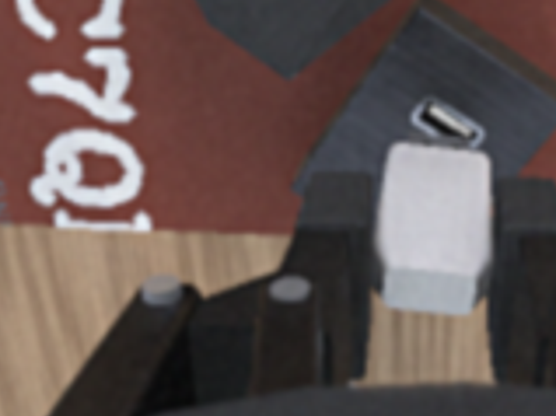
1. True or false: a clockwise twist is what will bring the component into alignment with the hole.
True

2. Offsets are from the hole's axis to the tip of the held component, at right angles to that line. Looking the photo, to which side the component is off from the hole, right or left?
Left

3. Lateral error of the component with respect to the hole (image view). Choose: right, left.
Left

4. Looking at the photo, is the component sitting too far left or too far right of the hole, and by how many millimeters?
Too far left, 1.3 mm

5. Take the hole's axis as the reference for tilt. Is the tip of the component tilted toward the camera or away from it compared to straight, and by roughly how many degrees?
Away from the camera, 2°

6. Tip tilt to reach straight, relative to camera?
2° toward the camera.

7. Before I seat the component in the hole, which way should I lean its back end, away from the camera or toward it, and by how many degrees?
Away from the camera, by 2 degrees.
